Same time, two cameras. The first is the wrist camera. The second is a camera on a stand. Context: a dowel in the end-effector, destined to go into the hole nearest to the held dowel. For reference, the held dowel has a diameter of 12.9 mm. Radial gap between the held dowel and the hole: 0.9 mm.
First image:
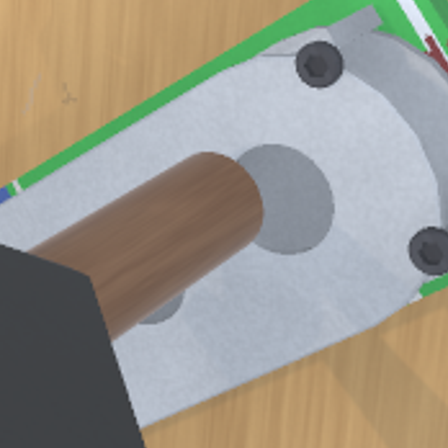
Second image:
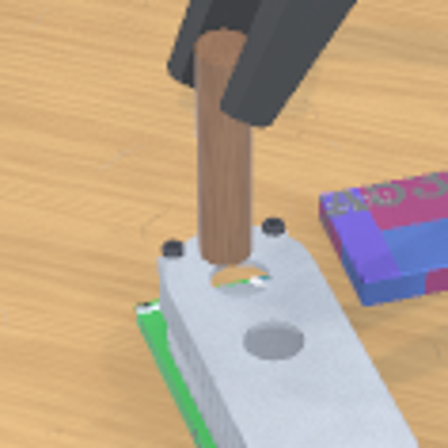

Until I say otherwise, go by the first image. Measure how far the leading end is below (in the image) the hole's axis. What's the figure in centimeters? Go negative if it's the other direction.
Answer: -0.23

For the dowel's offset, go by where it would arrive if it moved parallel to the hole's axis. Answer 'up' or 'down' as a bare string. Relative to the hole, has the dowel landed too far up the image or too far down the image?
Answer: up

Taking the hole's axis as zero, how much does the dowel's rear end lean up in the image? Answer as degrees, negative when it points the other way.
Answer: -2.3

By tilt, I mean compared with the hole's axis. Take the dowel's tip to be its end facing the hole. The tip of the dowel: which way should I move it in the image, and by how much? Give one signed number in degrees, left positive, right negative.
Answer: 3.5°

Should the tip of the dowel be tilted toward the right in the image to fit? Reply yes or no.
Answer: no

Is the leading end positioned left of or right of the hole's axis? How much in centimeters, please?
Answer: left, 0.37 cm
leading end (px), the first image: (216, 202)
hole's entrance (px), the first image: (279, 199)
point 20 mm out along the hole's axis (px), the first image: (211, 248)
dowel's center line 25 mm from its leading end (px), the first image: (105, 273)
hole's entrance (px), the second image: (240, 277)
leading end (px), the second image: (225, 248)
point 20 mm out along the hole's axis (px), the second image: (238, 210)
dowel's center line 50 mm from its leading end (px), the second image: (224, 78)
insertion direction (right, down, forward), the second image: [0.02, 0.68, 0.73]
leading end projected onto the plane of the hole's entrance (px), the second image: (226, 285)
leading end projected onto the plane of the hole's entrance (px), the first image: (253, 177)

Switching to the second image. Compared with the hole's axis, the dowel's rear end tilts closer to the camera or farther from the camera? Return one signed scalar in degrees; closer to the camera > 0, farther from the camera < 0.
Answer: 4.0
